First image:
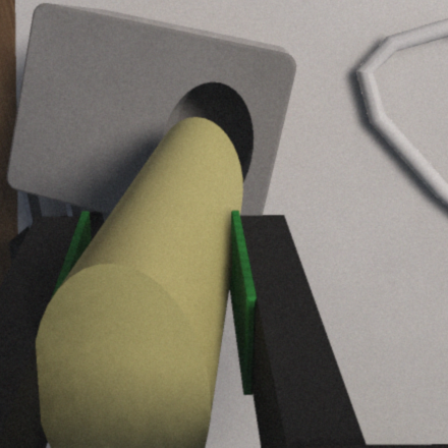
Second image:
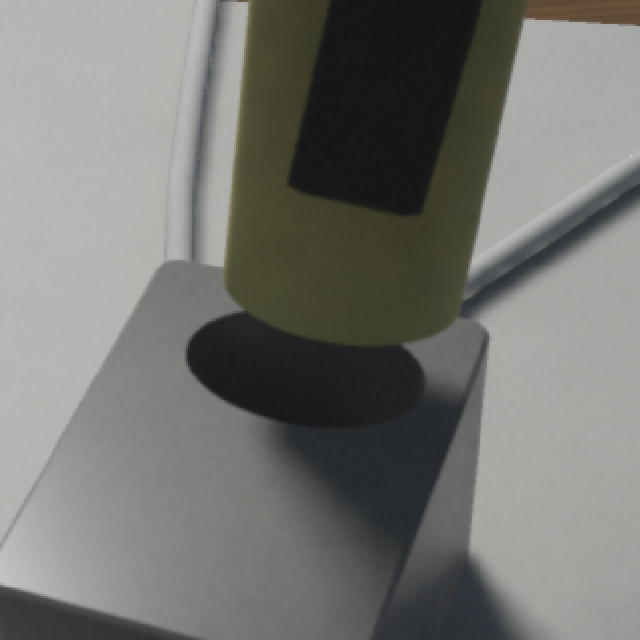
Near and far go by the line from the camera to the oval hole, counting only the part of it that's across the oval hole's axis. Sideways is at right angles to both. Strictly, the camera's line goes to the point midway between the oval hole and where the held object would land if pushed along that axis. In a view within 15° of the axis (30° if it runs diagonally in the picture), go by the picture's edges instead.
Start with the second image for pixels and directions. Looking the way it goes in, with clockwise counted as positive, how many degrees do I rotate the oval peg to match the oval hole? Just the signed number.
+11.1
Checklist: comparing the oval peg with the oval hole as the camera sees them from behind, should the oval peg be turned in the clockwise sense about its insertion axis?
Yes
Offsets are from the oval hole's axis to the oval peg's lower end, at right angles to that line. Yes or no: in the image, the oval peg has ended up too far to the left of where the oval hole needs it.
No
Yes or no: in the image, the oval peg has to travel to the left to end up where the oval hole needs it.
Yes
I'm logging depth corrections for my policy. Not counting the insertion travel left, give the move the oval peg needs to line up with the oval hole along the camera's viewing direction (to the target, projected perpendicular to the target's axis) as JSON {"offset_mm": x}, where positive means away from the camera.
{"offset_mm": 1}
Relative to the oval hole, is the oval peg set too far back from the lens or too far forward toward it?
Too far forward toward the lens, 1 mm.
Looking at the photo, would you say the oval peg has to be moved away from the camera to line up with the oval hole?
Yes
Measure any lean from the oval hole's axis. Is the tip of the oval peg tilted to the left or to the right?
The tip is tilted to the left.
